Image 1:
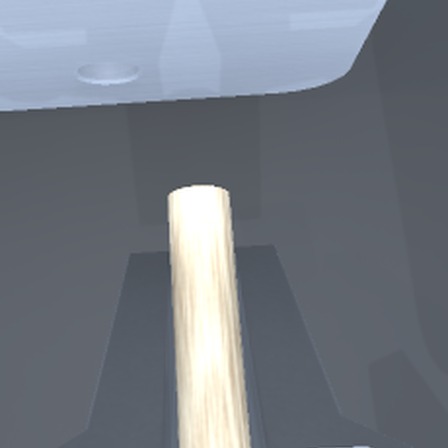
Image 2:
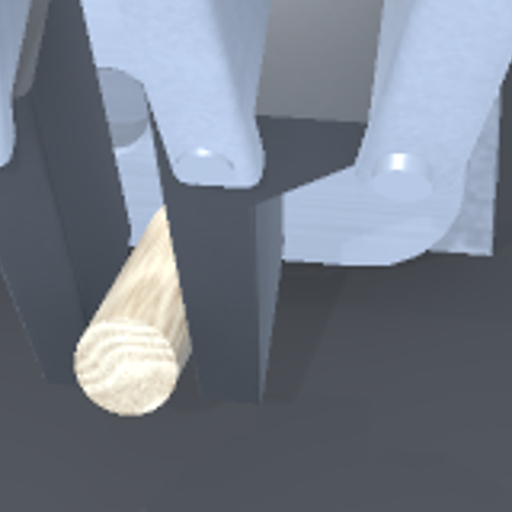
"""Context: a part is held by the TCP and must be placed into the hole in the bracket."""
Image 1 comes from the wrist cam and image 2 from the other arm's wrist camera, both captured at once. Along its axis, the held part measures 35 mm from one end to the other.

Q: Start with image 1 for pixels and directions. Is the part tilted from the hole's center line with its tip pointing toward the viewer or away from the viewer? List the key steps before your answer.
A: If it were straight, the part would be seen about 80° from end-on
It's seen about 71° from end-on
Its back end leans 80 - 71 = 9° toward the viewer, so its tip points away from the viewer
Answer: away

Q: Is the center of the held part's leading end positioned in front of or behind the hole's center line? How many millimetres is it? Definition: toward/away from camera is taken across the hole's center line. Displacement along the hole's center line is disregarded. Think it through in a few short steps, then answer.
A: Image 1: tip at (198, 196), hole at (108, 73)
Image 2: tip at (193, 239), hole at (106, 111)
Let g be the gap along the axis, d the offset away from image 1's camera, and s the offset to the right in image 1
s ≈ 12.6 mm
In image 1 it looks 18.6 mm out along the axis: 0.95 g + 0.32 d - 0.02 s = 18.6
In image 2 it looks 7.9 mm out along the axis: 0.47 g + 0.83 d - 0.3 s = 7.9
Solving: g = 18.7 mm, d = 3.5 mm
Answer: 3.5 mm behind

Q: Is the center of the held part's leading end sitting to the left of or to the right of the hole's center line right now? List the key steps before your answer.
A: Tip at (198, 196), hole at (108, 73)
Gap along the axis ≈ 18.6 mm
Pushed straight in, it lands at (190, 77)
Its miss has a component of 81.9 px to the right
Scale that way ≈ 6.5 px/mm
Offset = 81.9 / 6.5 = 12.6 mm
Answer: right

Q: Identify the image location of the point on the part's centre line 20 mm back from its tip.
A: (207, 338)

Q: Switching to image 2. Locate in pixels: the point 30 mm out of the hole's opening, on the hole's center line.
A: (45, 242)

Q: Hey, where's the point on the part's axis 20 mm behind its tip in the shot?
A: (157, 307)

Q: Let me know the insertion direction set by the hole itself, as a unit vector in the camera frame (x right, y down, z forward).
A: [0.28, -0.40, 0.87]

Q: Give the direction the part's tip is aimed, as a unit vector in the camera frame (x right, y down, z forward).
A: [0.29, -0.25, 0.92]

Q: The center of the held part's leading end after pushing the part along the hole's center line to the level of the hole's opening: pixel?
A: (223, 157)

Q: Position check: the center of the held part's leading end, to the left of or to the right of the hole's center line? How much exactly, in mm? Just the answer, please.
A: 13.1 mm right

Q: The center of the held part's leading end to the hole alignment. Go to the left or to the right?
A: left
